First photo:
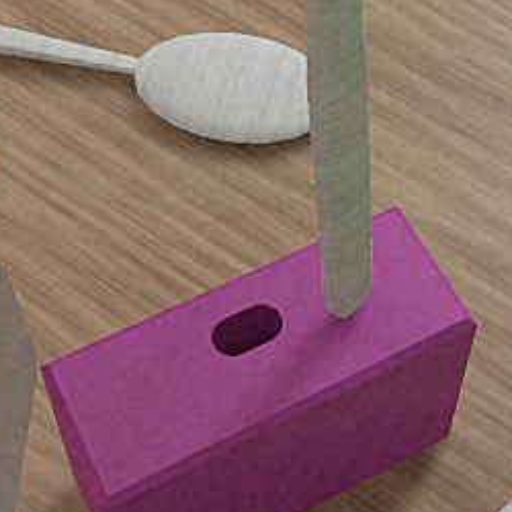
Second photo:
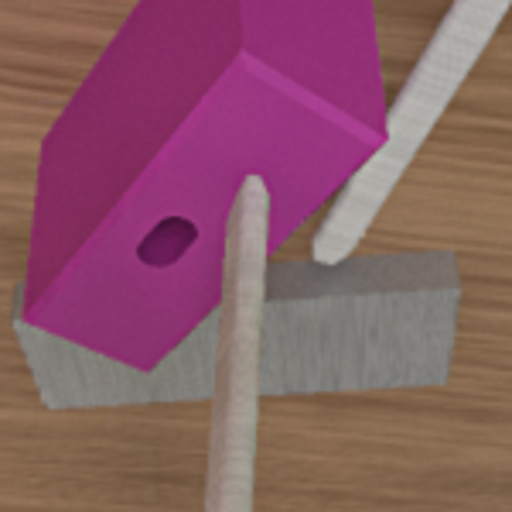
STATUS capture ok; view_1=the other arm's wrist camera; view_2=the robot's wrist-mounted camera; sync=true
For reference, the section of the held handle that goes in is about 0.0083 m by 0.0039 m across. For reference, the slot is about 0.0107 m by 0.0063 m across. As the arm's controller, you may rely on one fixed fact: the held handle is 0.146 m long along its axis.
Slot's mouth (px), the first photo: (247, 329)
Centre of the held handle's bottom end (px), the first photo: (349, 305)
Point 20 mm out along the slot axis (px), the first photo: (244, 258)
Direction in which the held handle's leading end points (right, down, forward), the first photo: [0.02, 0.63, 0.78]
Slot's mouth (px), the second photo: (166, 242)
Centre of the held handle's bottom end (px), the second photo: (249, 188)
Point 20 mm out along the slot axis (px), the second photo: (163, 354)
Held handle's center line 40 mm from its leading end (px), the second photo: (232, 440)
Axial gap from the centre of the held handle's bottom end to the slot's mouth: 0.3 mm
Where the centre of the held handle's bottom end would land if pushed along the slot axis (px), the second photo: (249, 186)
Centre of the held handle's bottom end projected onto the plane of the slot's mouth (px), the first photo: (349, 306)

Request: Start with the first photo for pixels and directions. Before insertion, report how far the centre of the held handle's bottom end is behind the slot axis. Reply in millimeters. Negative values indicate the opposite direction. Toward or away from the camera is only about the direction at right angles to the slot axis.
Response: 4.3

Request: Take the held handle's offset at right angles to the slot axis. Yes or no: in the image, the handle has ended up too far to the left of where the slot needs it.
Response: No

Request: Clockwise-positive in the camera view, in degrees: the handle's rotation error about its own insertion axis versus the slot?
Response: -14°

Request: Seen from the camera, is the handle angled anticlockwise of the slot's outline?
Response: Yes

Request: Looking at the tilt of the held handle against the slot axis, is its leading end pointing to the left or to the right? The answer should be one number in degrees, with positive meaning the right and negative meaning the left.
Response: 4

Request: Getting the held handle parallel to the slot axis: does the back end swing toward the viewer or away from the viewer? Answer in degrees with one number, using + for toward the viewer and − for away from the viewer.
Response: 0

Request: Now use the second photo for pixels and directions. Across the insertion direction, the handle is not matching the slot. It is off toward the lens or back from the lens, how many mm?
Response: Toward the lens, 10.4 mm.

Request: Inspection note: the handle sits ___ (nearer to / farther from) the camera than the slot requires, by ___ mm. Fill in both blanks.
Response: Nearer to, 10.4 mm

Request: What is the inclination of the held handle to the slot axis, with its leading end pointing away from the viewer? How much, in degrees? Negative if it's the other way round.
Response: -1

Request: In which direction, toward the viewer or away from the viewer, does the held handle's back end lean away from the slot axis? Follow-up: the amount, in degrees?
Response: Away, 1°
